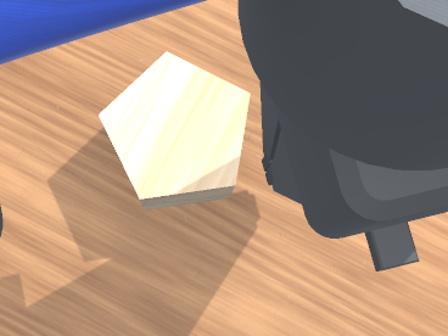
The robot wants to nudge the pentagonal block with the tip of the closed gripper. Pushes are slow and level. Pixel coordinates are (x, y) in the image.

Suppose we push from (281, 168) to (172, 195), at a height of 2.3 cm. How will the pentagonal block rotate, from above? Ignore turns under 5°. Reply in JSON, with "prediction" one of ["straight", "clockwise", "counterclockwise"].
{"prediction": "clockwise"}
